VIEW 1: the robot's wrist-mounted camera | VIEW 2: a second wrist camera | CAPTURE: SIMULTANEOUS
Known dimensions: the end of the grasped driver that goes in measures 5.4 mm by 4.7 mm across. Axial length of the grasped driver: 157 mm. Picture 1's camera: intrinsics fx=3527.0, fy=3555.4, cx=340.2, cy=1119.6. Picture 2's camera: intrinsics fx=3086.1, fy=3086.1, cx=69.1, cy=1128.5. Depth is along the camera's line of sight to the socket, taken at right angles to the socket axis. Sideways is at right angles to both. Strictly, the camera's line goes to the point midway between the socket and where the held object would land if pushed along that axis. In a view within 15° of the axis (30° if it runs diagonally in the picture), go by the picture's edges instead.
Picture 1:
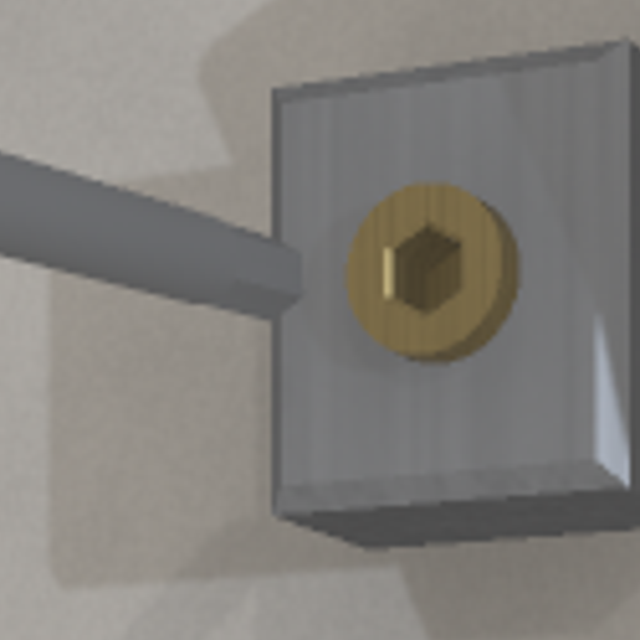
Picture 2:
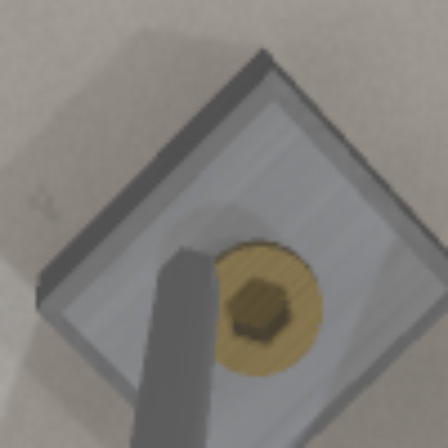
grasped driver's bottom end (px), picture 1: (271, 279)
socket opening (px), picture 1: (423, 268)
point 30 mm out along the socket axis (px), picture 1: (213, 153)
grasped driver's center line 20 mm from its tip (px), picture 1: (122, 238)
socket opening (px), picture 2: (259, 312)
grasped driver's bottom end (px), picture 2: (190, 277)
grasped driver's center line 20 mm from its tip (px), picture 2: (181, 341)
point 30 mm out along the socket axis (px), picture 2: (280, 388)
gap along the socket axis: 7 mm
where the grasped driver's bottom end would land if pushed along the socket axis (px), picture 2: (187, 262)
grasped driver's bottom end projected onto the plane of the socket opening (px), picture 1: (319, 302)
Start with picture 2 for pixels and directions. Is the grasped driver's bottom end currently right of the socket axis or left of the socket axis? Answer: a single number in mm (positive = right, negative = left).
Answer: -6
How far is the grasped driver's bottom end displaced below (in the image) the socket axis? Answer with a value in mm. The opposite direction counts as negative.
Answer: -4
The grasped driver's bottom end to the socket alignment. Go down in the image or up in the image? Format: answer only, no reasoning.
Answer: down
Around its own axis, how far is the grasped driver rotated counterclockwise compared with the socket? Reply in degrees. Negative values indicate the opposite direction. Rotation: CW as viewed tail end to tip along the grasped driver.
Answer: 0
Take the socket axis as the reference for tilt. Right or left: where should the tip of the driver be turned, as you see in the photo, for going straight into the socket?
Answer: left
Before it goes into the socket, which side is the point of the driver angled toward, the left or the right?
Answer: It's angled toward the right.
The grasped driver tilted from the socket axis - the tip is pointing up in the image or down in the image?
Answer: up
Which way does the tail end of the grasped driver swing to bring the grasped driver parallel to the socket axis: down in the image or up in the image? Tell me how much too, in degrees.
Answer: 4 degrees up
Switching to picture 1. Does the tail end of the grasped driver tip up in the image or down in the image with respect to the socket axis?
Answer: down
